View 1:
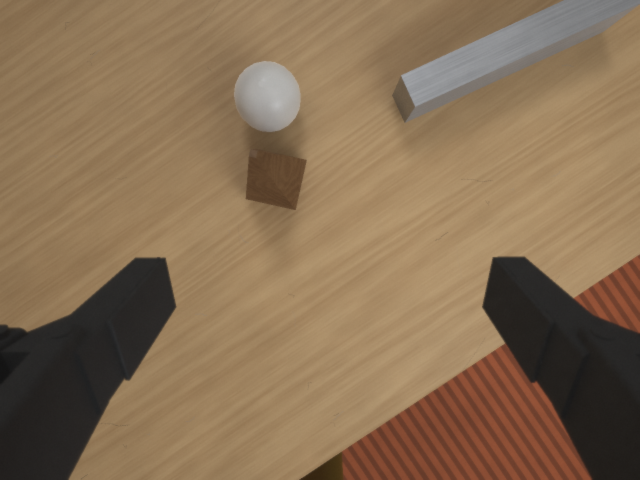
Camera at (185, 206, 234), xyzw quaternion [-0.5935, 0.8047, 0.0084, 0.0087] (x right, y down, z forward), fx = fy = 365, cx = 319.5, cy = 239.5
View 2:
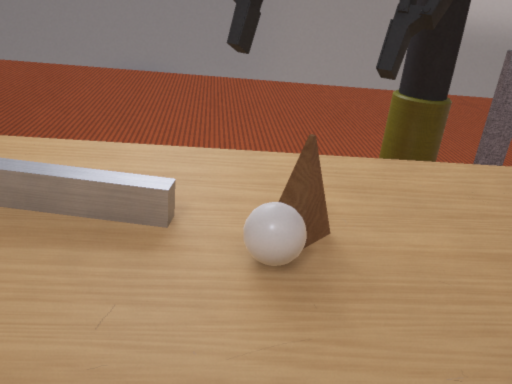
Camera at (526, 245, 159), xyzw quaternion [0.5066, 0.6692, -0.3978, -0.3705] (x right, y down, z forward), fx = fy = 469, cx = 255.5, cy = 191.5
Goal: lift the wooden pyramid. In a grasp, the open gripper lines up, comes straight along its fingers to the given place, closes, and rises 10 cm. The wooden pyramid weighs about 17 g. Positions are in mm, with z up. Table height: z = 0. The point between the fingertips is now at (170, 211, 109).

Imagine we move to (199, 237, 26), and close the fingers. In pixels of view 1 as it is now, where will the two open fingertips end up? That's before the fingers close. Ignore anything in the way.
(176, 230) and (364, 229)

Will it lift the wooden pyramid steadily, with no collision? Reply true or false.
false

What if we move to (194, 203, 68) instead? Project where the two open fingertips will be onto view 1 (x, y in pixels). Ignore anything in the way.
(210, 217) and (448, 216)

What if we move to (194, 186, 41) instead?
(257, 210) and (462, 209)

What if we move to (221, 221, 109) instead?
(100, 151) and (412, 148)

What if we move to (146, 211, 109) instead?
(192, 350) and (508, 351)
